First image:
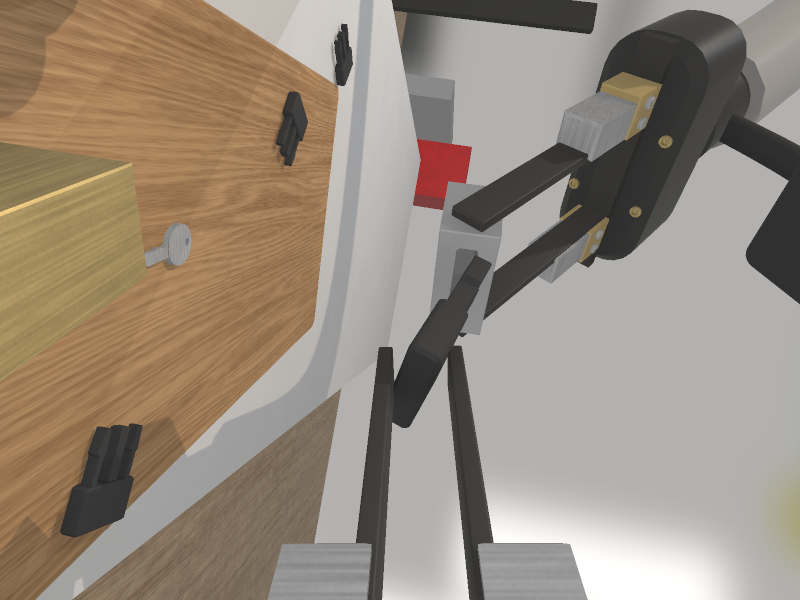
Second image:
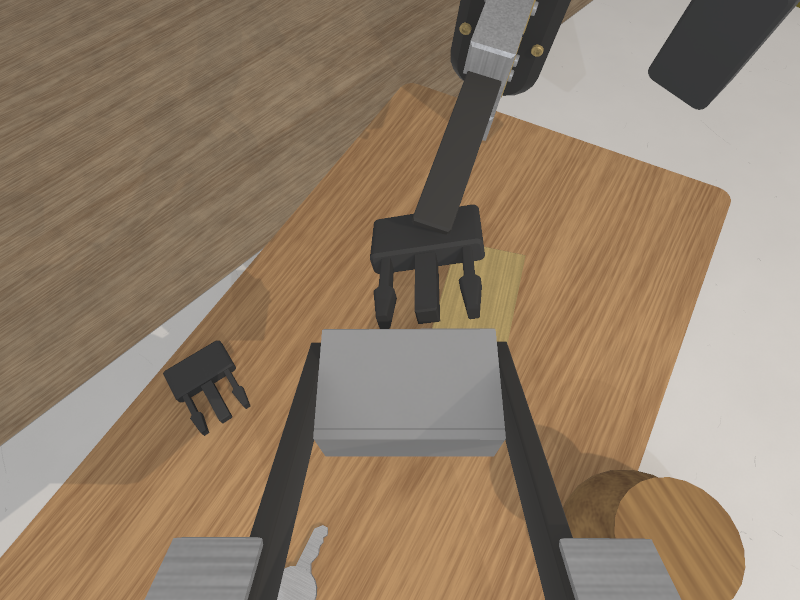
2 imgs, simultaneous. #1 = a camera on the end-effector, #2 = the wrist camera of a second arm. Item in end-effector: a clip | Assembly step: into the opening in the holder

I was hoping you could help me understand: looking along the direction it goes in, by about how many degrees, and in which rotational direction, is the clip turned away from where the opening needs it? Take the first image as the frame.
11° clockwise

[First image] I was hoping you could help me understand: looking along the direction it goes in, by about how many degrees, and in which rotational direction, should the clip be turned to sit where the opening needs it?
11° counterclockwise

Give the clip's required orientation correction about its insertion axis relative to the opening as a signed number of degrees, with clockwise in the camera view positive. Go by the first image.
-11°

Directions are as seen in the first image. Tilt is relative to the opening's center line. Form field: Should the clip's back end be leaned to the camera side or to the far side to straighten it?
The back end should be leaned 2° to the far side.

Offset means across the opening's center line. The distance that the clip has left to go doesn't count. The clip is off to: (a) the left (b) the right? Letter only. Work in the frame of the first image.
b

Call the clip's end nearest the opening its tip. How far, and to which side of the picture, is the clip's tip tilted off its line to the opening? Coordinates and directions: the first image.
17° to the right

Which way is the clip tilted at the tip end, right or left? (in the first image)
Right

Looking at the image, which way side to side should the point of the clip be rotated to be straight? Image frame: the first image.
Left

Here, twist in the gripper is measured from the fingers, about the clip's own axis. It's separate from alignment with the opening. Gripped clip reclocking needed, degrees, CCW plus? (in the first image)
+17°

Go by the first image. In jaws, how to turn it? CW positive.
-17°

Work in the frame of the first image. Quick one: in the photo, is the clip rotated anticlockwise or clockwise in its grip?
It's rotated clockwise in its grip.

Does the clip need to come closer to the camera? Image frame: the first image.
No.

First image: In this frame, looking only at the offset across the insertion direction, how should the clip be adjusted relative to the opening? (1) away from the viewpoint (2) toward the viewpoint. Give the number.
1

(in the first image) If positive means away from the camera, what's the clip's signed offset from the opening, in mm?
-4.9 mm
